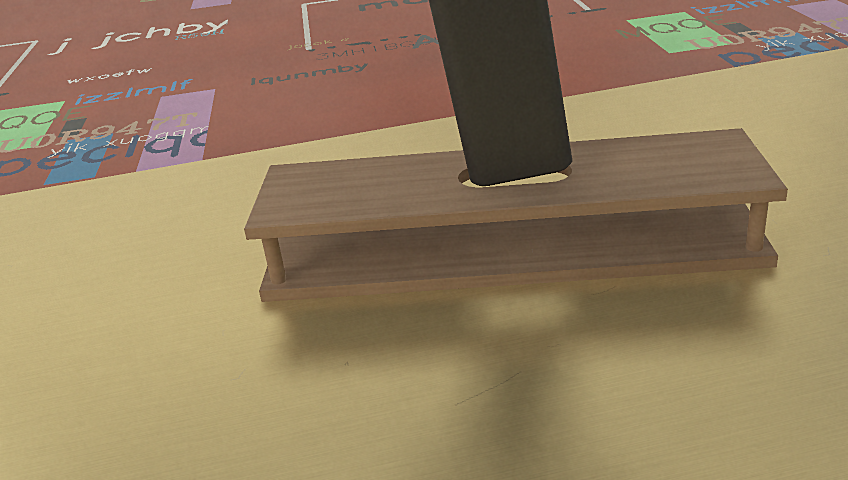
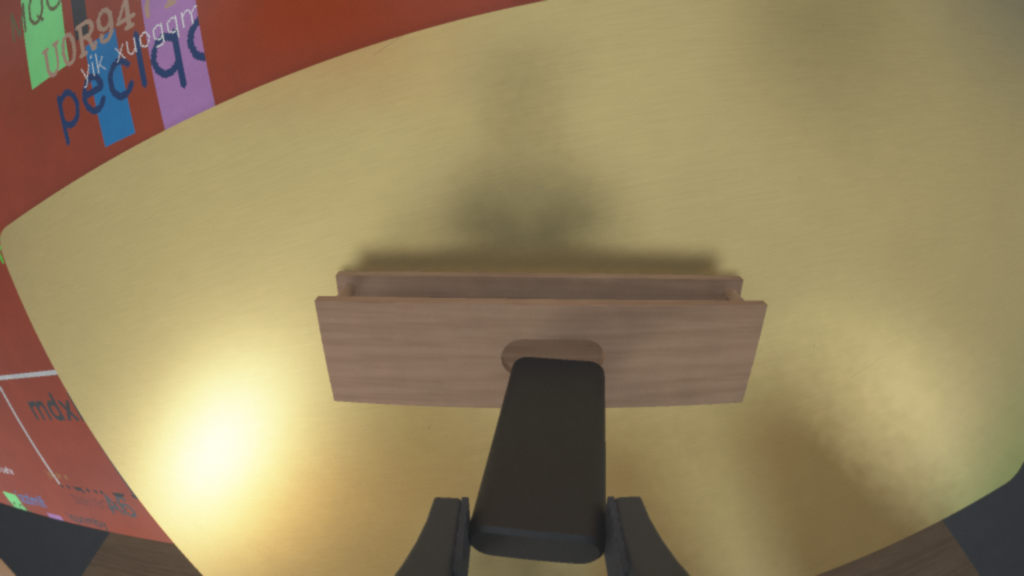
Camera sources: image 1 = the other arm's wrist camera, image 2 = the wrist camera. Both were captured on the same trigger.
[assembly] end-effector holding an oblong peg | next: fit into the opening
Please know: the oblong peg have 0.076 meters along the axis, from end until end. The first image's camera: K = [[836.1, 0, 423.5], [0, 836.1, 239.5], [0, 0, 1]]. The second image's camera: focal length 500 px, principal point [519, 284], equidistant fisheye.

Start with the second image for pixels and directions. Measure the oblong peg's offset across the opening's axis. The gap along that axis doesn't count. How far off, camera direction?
4.1 mm too far from the camera.
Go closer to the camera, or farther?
Closer.
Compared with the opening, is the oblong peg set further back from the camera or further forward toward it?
Further back
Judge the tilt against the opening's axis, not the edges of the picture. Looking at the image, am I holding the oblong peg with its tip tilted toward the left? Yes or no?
No
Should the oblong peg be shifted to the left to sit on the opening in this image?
Yes
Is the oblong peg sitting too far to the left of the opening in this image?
No
